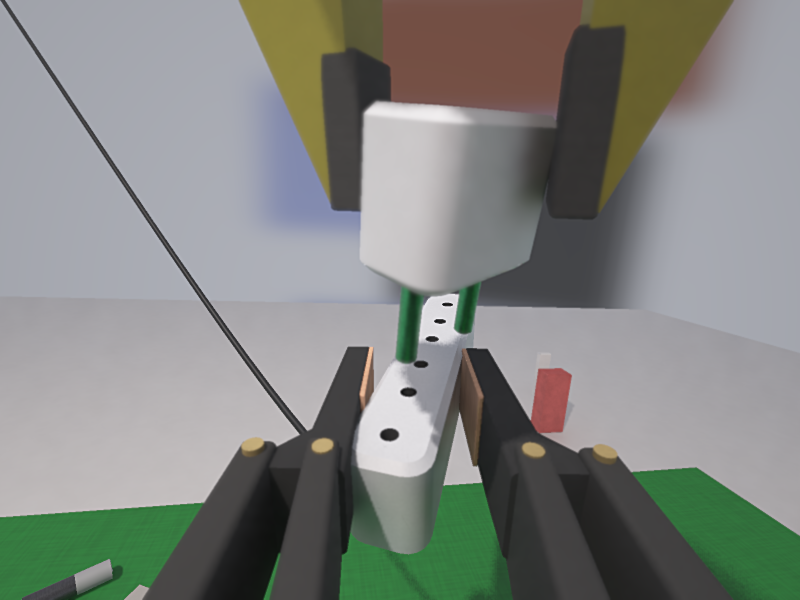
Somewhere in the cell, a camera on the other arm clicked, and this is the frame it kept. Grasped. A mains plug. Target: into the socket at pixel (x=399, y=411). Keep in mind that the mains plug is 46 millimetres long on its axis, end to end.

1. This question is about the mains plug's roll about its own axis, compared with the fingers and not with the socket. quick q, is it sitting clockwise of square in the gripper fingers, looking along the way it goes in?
yes
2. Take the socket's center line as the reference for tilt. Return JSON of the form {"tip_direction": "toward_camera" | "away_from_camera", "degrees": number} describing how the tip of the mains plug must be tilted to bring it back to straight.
{"tip_direction": "toward_camera", "degrees": 5}
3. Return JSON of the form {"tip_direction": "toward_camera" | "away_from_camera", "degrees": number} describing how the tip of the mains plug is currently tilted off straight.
{"tip_direction": "away_from_camera", "degrees": 5}
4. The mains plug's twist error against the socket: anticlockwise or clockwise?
The twist error is clockwise.
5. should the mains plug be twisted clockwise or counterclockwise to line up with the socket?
counterclockwise
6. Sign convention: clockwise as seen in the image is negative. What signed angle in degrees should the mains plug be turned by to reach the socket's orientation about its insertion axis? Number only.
30
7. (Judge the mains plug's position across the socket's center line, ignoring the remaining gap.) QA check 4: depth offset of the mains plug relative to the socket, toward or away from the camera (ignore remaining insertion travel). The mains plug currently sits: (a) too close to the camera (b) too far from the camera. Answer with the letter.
a
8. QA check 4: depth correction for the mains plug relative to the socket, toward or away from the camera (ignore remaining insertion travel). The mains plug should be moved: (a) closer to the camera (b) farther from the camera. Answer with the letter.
b
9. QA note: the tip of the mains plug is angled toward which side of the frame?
Left
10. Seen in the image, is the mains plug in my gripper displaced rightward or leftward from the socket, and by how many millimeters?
Rightward, 8.8 mm
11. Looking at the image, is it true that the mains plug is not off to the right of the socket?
No
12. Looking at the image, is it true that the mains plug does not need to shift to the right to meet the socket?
Yes
